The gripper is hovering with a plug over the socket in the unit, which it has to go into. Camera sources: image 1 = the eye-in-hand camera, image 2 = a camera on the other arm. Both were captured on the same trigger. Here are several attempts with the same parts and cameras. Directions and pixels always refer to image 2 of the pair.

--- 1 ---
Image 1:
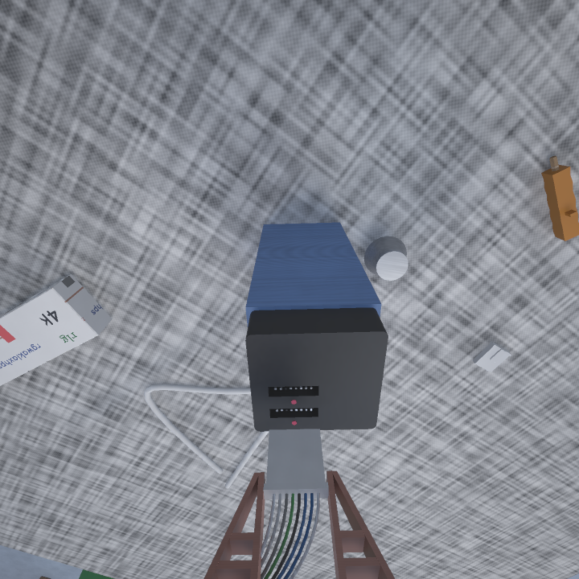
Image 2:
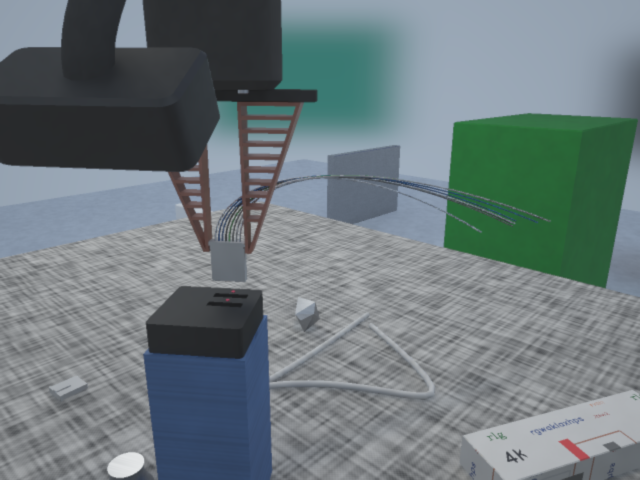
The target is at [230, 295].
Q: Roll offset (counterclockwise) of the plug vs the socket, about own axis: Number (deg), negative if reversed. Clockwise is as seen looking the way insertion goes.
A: 0.0
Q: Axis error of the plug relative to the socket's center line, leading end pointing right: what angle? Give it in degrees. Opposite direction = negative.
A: 0.0
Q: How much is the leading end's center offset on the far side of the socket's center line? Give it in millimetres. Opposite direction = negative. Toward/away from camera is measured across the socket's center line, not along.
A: 0
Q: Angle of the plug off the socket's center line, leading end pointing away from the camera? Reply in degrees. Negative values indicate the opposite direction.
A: 0.0
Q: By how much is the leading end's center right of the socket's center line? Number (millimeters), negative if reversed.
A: 0
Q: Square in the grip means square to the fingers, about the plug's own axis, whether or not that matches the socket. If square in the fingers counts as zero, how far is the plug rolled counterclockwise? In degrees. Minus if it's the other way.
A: 0.0
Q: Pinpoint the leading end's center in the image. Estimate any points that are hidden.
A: [229, 280]
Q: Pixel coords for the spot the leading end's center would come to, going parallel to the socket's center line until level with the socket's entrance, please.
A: [230, 295]
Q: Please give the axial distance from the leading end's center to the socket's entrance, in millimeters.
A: 10 mm

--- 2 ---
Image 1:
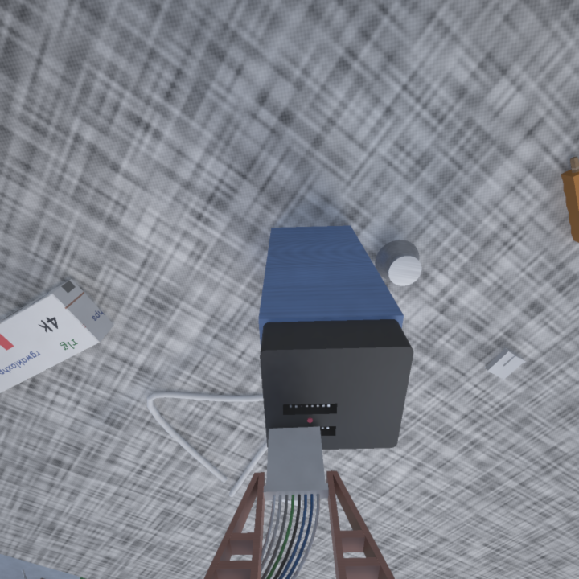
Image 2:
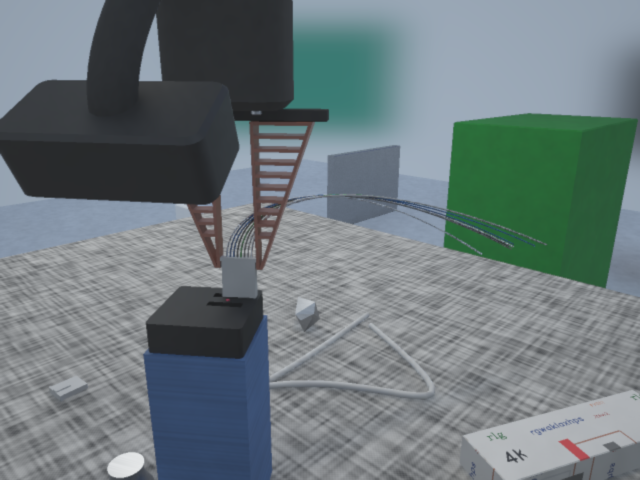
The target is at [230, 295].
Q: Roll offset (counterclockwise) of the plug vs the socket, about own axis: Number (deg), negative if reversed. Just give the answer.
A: 1.6
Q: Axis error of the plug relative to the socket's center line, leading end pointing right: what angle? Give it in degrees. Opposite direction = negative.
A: -1.3
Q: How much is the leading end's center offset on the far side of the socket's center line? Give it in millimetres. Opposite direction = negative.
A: -3
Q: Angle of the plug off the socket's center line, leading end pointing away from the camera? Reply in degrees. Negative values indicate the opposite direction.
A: -4.1
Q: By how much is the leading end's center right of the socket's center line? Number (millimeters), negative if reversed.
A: 5
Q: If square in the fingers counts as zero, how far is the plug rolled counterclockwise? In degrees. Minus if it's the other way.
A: 1.6
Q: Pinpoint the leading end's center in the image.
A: [240, 296]
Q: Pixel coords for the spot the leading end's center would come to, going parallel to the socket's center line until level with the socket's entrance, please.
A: [240, 296]
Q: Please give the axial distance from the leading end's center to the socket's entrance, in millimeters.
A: 0 mm
